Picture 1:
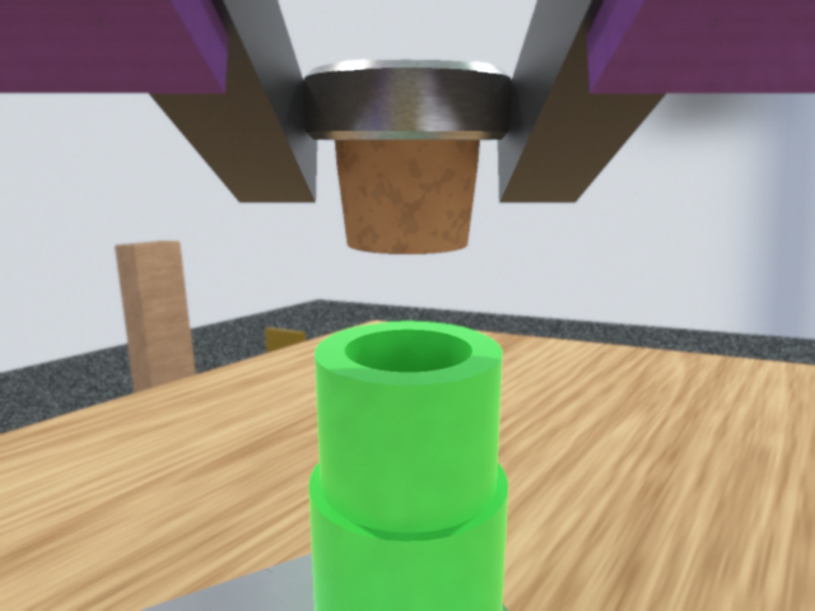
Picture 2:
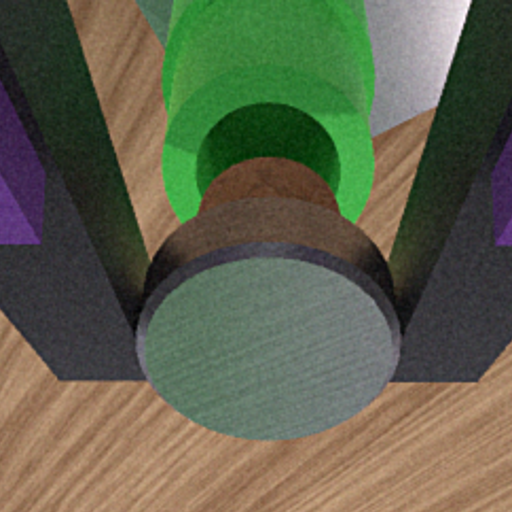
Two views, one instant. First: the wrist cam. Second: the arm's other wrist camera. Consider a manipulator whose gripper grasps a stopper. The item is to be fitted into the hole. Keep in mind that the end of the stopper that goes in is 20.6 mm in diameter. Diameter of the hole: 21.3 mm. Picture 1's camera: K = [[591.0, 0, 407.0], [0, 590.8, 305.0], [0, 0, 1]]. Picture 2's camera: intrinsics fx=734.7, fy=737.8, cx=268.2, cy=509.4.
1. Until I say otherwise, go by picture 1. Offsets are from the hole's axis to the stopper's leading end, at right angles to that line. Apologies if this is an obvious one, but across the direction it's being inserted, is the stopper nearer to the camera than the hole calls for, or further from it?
nearer

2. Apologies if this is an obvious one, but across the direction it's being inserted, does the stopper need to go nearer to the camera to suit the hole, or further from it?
further

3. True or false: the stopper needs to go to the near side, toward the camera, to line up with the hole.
False
